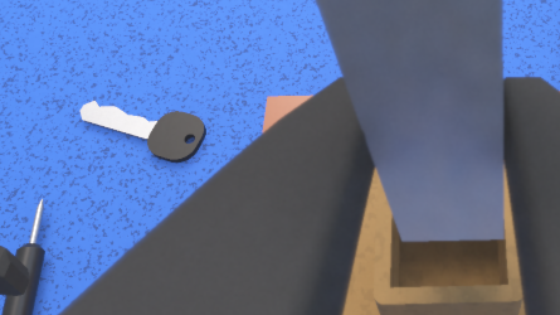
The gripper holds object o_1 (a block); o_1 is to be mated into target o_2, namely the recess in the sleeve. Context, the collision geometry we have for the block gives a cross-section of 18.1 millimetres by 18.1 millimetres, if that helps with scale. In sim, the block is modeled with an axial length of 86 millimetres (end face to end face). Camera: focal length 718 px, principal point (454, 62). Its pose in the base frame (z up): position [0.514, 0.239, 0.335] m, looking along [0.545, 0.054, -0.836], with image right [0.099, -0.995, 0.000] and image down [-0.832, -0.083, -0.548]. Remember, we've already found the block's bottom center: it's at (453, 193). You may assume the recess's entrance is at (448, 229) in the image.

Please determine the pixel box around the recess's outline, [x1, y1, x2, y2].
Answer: [389, 175, 508, 287]
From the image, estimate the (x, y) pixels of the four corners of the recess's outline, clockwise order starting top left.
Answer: (392, 177), (501, 175), (508, 284), (389, 287)
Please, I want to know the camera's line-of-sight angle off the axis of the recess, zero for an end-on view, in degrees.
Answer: 20
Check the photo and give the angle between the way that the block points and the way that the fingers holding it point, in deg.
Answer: 53
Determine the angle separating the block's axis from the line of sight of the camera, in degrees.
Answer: 23
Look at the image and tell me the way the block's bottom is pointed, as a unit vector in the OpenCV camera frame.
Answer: [0.06, 0.55, 0.84]
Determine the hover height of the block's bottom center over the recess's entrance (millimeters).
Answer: 18.5
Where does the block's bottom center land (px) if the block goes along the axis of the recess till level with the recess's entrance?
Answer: (453, 228)
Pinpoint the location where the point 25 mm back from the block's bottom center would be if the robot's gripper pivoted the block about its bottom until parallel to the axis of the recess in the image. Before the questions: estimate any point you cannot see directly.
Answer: (452, 129)
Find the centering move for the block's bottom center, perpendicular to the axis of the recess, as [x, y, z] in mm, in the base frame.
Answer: [-0.1, 1.0, 0.0]
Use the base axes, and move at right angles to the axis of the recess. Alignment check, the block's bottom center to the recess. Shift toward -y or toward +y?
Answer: +y
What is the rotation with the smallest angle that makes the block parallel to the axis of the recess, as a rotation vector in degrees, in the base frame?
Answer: [3, 0, 0]
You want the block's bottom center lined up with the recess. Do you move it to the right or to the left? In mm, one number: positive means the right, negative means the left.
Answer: -1.1
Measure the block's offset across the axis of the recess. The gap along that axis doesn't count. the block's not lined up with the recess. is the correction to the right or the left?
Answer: to the left
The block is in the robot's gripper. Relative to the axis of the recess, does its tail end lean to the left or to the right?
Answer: left
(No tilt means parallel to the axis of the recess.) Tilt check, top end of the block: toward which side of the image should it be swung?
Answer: Right
